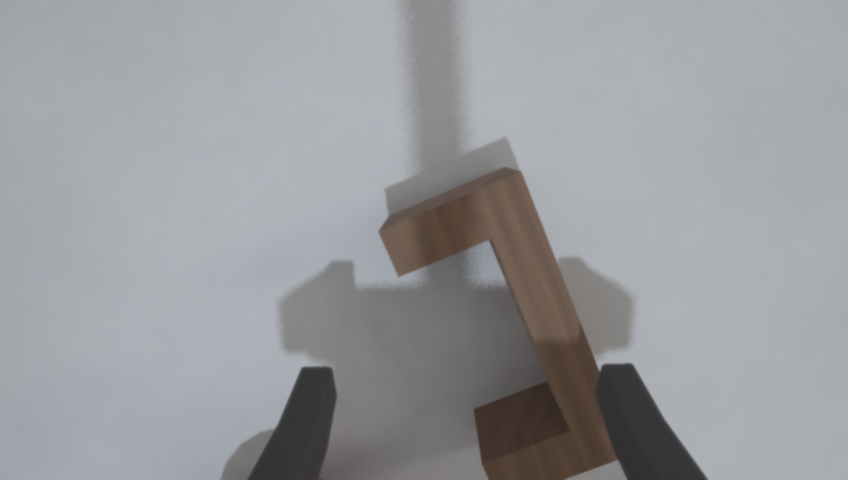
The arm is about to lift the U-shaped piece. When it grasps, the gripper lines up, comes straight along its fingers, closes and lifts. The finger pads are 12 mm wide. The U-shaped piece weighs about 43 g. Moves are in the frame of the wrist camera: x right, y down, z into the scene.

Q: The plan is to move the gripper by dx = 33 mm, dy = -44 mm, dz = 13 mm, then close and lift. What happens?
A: A finger hits the U-shaped piece on the way in.
